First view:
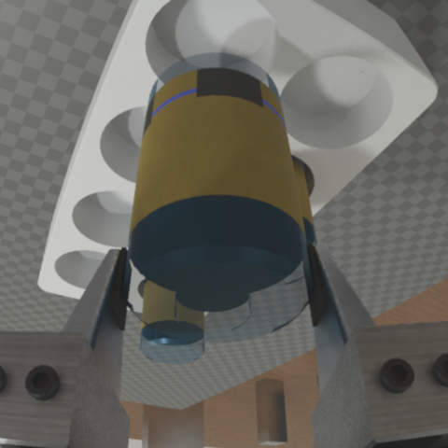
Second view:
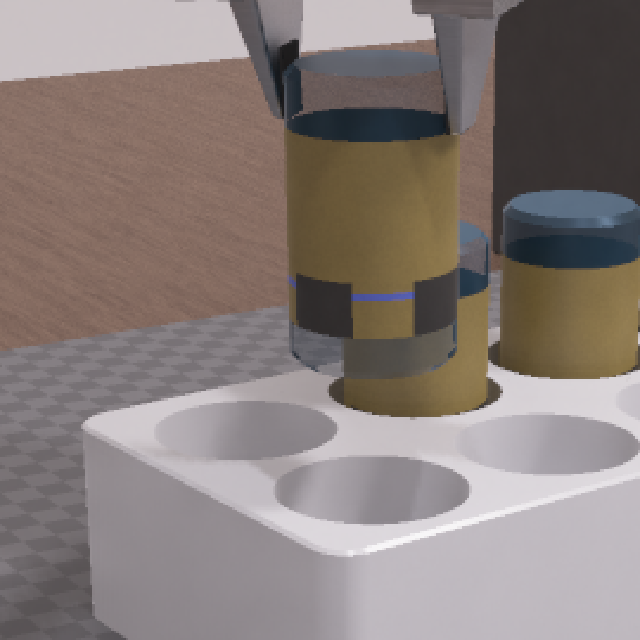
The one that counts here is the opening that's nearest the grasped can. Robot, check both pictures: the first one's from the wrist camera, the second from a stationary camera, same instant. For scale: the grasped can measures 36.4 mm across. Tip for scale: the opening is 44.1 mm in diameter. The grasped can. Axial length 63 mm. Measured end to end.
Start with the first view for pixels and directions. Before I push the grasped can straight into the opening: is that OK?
Yes. It's lined up and straight, so guide it straight in.
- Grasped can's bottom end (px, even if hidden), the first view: (214, 104)
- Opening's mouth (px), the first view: (212, 47)
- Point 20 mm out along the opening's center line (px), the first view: (213, 80)
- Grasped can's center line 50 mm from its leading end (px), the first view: (217, 252)
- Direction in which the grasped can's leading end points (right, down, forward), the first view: [-0.02, -0.84, 0.54]
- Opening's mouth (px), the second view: (372, 488)
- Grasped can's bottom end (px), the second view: (373, 356)
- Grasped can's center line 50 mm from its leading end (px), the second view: (372, 125)
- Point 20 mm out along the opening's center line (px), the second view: (371, 402)
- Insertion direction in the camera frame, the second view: [0.00, 0.92, 0.40]
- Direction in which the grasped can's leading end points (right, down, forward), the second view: [0.00, 0.91, 0.40]
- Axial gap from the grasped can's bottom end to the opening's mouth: 30 mm
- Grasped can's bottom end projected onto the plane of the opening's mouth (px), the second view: (374, 486)
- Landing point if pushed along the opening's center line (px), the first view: (213, 51)
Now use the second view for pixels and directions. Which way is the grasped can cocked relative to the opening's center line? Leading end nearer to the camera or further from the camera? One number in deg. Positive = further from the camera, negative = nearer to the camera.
0
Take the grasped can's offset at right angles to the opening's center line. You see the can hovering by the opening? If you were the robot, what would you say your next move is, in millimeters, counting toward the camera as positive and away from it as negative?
+1 mm
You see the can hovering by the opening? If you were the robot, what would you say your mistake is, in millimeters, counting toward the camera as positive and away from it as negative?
-1 mm
